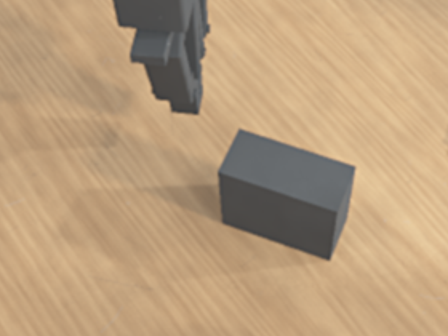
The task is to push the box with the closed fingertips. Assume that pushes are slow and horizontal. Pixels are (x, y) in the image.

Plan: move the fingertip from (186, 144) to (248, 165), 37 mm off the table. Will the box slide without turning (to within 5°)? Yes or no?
Yes
